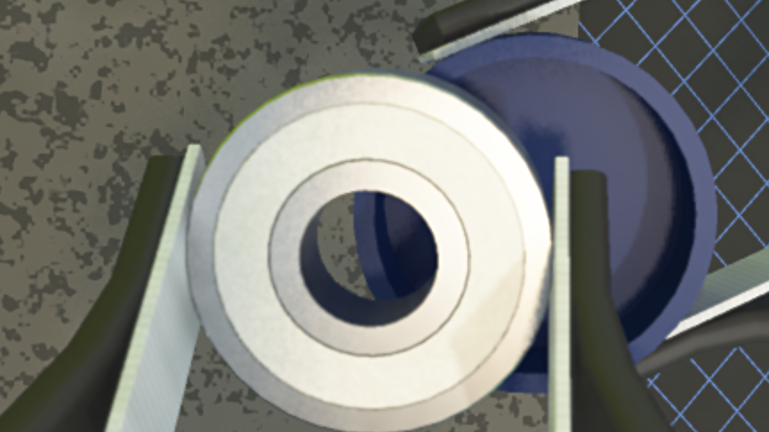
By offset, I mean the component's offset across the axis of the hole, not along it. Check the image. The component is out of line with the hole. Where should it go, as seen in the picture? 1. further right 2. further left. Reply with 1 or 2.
1
